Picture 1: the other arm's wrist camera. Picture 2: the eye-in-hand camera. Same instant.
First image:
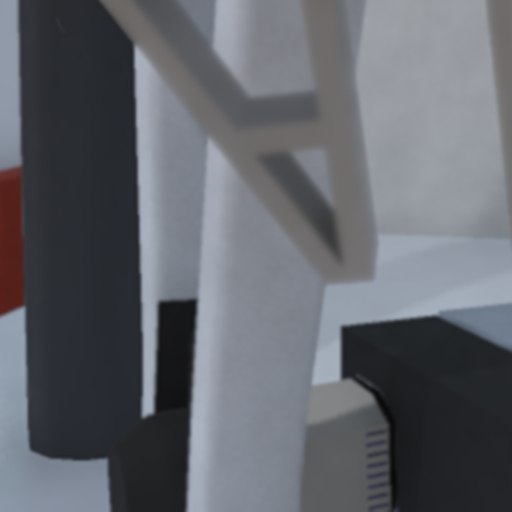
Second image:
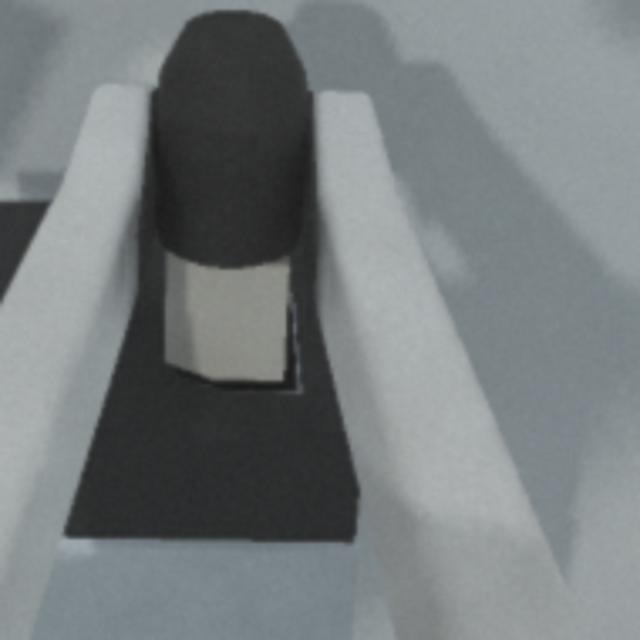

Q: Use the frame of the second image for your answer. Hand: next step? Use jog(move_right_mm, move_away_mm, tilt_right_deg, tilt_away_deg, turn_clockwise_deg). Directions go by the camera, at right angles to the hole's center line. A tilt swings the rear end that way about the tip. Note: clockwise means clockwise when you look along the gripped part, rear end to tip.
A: jog(1.4, 0.6, 0, -2, -2)
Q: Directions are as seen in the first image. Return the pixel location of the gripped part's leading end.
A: (371, 451)
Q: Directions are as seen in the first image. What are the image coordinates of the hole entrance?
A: (377, 450)
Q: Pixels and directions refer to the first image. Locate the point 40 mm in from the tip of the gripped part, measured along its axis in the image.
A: (128, 499)
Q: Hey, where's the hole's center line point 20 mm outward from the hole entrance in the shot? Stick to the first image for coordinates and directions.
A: (261, 468)
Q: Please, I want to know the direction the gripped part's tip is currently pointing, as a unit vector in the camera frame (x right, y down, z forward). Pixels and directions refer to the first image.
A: [0.92, -0.08, 0.39]
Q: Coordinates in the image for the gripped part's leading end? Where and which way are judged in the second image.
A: (225, 333)
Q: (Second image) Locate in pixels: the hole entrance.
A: (235, 340)
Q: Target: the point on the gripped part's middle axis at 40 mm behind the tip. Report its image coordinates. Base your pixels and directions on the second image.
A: (233, 51)
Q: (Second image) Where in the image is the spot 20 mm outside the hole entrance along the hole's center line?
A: (240, 211)
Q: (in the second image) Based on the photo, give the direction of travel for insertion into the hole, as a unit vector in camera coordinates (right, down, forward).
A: [0.00, 0.85, 0.53]
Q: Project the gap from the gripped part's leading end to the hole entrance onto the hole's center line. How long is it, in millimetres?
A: 2 mm
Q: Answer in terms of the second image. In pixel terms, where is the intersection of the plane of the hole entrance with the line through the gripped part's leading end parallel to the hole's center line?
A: (224, 343)
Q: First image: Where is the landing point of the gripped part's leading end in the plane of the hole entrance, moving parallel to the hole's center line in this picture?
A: (380, 449)
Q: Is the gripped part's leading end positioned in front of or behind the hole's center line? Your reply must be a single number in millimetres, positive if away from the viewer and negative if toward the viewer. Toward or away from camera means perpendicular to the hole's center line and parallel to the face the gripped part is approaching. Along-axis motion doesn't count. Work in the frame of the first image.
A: -2
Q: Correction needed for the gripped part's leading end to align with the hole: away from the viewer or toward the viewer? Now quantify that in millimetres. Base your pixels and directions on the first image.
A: away, 2 mm
